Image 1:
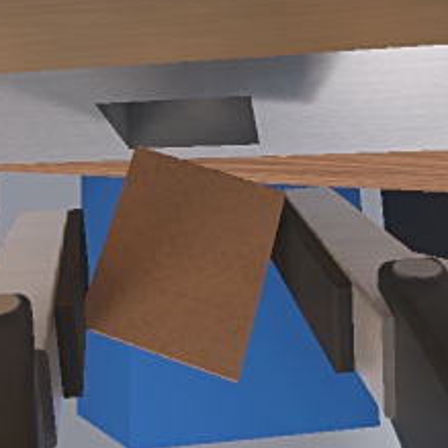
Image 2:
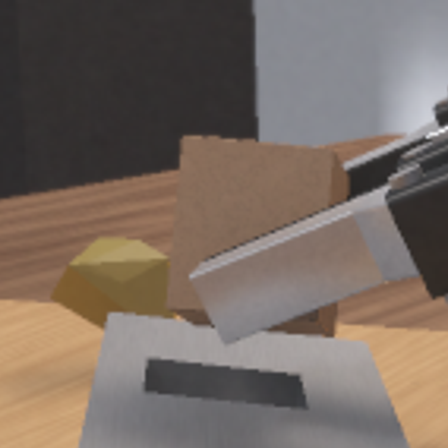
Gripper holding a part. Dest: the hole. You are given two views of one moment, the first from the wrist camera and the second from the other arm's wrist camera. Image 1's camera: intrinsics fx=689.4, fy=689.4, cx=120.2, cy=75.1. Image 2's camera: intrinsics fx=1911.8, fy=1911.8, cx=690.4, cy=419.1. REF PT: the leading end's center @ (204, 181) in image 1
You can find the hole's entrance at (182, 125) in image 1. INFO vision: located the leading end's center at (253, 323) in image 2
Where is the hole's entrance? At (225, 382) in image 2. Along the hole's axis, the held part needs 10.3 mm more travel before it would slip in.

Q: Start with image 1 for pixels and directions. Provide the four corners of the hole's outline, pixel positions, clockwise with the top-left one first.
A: (94, 103), (250, 95), (259, 144), (129, 149)
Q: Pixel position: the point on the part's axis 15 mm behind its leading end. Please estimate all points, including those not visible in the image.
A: (176, 277)
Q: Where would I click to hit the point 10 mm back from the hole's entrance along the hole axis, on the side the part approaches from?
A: (182, 184)
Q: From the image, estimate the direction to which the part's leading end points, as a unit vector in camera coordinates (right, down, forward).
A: [0.31, -0.90, 0.30]
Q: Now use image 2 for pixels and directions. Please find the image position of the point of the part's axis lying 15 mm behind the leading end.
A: (263, 224)
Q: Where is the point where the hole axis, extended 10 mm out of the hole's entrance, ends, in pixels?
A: (233, 318)
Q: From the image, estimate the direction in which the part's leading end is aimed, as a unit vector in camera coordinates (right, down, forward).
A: [-0.08, 0.99, -0.07]
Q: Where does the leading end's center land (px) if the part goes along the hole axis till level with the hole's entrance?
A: (245, 390)
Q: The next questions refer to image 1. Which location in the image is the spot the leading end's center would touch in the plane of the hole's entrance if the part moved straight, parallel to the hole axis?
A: (203, 118)
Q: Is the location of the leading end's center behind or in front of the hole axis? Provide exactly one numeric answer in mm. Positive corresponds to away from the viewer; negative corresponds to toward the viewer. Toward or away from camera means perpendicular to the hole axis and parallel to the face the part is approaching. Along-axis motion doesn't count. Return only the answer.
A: -3.4
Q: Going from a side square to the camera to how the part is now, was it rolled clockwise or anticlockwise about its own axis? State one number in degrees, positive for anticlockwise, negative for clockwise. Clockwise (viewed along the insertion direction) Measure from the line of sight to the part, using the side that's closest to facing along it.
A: -1
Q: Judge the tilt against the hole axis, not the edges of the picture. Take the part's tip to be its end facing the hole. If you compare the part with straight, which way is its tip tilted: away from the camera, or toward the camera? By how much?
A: Toward the camera, 3 degrees
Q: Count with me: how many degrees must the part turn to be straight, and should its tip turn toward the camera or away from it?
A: 3 degrees, away from the camera.
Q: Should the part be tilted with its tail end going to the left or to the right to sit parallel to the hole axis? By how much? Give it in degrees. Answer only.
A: Right, 16°
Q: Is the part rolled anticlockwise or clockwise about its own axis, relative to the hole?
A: Clockwise
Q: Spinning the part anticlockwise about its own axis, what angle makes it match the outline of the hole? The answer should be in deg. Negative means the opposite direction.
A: 12
